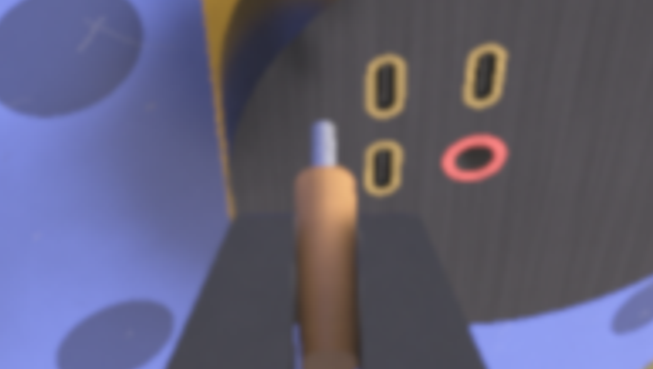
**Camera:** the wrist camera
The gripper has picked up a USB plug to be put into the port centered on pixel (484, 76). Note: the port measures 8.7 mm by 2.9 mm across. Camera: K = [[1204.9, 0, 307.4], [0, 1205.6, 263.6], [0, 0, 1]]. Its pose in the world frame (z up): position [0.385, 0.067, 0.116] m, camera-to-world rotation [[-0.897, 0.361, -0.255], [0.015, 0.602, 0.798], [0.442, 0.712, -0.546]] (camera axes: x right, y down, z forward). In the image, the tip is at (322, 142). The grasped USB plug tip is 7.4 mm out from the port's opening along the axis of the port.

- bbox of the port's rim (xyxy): [471, 50, 498, 101]
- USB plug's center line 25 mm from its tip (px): (328, 327)
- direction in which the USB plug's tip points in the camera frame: [-0.02, -0.85, 0.52]
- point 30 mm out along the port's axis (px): (542, 270)
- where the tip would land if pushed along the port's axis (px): (314, 97)
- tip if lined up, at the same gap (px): (497, 120)
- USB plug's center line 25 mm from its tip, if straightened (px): (352, 314)
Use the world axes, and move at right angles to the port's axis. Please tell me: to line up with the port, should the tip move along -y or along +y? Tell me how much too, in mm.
-y, 0.8 mm
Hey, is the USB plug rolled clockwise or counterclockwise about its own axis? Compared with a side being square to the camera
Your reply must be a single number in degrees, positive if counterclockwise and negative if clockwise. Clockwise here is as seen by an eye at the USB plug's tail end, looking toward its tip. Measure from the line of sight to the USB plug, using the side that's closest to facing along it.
-2
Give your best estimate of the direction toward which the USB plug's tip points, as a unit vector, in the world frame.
[-0.43, -0.10, -0.90]
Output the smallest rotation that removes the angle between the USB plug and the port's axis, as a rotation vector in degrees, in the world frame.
[5, -6, -2]
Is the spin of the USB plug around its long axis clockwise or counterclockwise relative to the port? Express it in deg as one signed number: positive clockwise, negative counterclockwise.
+1
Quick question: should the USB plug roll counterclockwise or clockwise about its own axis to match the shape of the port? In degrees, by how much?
counterclockwise, 1°
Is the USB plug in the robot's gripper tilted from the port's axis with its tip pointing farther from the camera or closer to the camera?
closer
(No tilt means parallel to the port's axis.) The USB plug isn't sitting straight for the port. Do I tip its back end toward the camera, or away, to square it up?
Toward
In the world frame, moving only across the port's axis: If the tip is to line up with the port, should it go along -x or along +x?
-x
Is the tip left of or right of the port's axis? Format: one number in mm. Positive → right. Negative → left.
-20.8
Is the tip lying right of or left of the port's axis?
left
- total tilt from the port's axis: 8°
